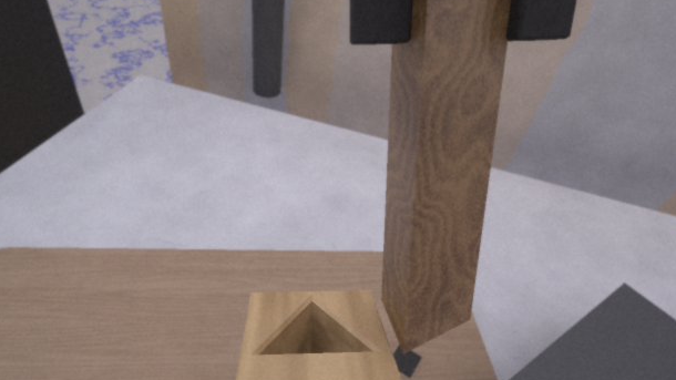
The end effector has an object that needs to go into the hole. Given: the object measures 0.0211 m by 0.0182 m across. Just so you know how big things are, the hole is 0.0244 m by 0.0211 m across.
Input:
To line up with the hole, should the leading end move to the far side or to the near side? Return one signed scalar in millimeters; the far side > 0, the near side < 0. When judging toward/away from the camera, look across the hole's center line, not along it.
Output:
-5.3
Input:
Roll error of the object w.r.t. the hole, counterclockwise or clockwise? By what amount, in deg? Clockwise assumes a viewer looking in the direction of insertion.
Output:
31 degrees counterclockwise
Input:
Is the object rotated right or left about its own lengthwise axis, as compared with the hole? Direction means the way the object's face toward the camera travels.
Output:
Right
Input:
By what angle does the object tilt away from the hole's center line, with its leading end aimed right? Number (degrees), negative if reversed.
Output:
2
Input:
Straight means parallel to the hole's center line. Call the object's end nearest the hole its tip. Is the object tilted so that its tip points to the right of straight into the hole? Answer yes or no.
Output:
yes
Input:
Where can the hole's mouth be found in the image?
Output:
(314, 330)
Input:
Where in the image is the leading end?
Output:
(417, 325)
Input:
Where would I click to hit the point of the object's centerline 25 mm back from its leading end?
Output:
(425, 222)
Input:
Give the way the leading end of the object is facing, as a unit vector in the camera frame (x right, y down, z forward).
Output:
[0.02, 0.93, 0.38]
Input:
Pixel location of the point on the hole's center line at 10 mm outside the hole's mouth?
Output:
(314, 291)
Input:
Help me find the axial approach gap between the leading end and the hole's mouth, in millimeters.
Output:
0.3
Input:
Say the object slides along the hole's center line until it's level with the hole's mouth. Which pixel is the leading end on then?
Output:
(417, 326)
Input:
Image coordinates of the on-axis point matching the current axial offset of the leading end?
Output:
(314, 329)
